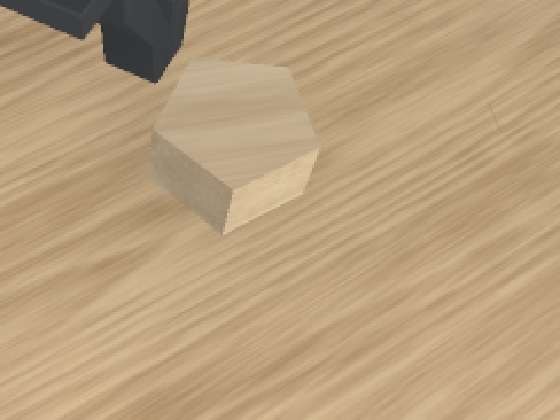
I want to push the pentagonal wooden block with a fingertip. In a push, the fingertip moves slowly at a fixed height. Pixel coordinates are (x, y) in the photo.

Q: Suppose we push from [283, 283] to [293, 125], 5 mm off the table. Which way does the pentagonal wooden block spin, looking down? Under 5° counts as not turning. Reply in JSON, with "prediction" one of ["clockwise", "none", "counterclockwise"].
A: {"prediction": "counterclockwise"}
